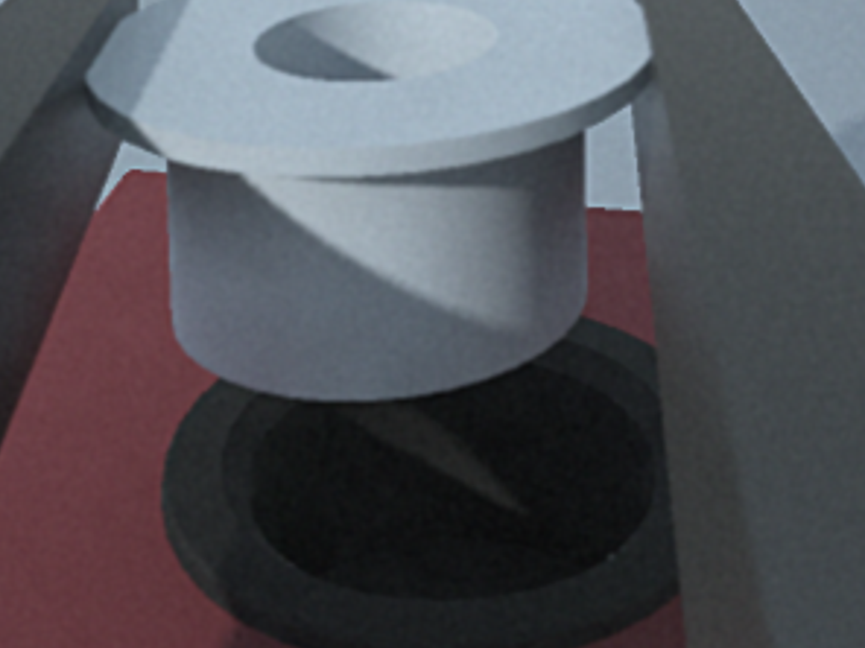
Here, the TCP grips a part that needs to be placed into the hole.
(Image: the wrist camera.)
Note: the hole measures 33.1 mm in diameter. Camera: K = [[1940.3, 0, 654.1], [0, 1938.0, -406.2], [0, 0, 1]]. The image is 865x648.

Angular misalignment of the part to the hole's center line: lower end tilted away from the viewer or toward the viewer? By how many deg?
4 degrees toward
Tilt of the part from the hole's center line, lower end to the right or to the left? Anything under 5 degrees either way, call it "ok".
ok
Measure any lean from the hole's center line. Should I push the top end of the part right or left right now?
Right
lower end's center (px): (382, 294)
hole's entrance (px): (454, 446)
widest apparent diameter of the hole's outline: 411 px
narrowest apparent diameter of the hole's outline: 245 px
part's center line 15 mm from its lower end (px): (378, 113)
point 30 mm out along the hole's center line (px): (462, 98)
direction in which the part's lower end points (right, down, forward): [0.01, 0.99, 0.11]
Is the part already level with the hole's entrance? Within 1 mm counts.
no
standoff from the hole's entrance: 13 mm
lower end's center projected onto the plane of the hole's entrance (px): (380, 444)
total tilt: 4 degrees
